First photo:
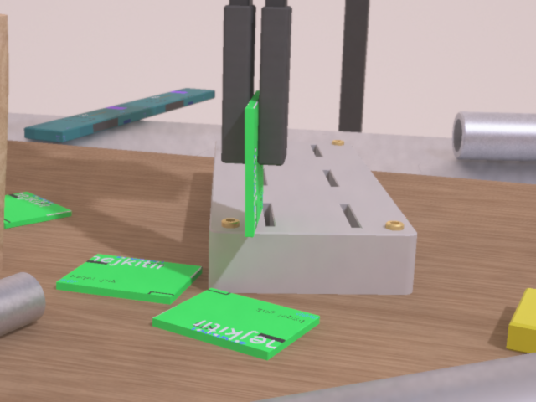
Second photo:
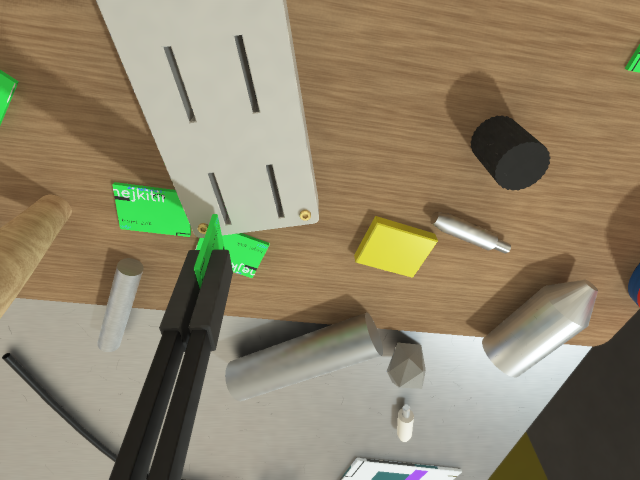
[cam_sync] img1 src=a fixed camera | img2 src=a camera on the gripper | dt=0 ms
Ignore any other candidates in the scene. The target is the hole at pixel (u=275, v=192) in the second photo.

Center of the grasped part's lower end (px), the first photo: [254, 221]
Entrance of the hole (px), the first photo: [349, 214]
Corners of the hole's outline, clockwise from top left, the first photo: [339, 203], [347, 203], [360, 227], [351, 227]
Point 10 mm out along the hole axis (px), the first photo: [351, 180]
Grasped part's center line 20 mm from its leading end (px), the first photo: [254, 146]
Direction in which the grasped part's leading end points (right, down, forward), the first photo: [-0.01, 0.95, 0.30]
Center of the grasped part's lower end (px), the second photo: [219, 236]
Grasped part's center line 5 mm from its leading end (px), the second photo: [217, 244]
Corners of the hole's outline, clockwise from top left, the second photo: [265, 165], [271, 164], [284, 217], [278, 217]
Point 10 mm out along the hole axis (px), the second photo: [273, 206]
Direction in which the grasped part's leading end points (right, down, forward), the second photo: [-0.01, -0.64, 0.77]
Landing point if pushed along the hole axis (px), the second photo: [220, 233]
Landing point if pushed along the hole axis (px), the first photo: [254, 230]

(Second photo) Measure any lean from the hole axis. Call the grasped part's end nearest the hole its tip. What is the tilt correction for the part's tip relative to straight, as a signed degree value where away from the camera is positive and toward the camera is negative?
+3°

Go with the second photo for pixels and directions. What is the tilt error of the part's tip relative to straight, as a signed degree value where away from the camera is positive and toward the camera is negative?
-3°

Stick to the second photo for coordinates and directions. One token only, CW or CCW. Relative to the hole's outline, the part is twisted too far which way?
CW

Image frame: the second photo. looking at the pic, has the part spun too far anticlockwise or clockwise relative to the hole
clockwise

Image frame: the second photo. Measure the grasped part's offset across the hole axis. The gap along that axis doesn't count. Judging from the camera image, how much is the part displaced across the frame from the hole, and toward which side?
18.1 mm toward the left

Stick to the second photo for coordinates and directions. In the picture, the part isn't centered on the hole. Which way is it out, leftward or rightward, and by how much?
Leftward, 18.1 mm

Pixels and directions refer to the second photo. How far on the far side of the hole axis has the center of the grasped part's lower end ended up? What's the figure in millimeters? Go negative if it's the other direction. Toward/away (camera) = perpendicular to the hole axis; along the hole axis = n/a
26.0

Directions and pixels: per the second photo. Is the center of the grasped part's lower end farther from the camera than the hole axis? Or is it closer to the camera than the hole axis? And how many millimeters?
26.0 mm farther
